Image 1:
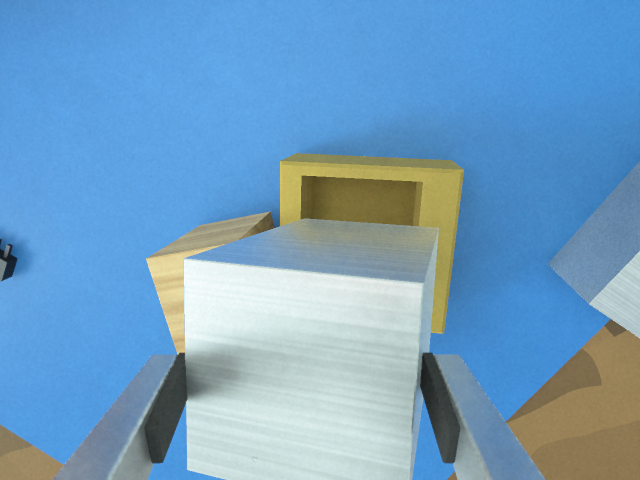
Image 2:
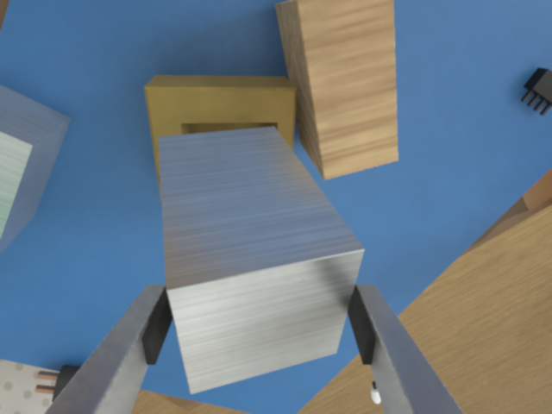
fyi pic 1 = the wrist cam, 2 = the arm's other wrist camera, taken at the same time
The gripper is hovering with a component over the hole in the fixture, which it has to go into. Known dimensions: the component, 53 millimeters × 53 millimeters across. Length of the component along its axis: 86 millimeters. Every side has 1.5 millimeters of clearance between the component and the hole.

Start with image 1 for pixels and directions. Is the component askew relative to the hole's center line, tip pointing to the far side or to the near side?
Far side
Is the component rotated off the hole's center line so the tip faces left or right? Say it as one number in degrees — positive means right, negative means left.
9.4
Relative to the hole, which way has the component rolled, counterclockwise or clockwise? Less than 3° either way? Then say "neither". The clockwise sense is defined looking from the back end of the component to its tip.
neither
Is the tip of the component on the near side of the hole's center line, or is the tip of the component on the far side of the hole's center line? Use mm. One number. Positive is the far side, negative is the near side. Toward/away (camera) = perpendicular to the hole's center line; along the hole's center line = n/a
9
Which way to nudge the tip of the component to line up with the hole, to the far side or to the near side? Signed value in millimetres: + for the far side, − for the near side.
-9
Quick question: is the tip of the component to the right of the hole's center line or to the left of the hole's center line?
Right
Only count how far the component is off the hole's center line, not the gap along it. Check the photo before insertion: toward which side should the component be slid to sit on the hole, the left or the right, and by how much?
The left, 7 mm
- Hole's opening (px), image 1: (357, 236)
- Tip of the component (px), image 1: (365, 288)
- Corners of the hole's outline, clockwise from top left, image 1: (301, 175), (423, 181), (412, 295), (299, 286)
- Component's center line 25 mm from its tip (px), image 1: (351, 306)
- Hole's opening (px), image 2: (231, 167)
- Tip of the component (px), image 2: (221, 180)
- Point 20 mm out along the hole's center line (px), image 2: (232, 181)
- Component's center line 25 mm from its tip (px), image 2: (231, 209)
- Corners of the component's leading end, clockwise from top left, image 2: (158, 136), (274, 126), (270, 213), (174, 228)
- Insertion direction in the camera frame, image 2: [-0.14, -0.48, 0.86]
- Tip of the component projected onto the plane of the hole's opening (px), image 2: (221, 152)
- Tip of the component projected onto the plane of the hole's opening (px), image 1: (369, 257)
